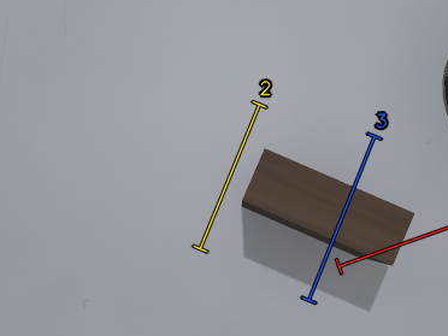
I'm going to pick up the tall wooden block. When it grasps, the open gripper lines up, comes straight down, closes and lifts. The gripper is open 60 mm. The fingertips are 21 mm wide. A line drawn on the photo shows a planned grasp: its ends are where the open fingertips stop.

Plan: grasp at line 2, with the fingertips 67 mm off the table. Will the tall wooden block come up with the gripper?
Yes
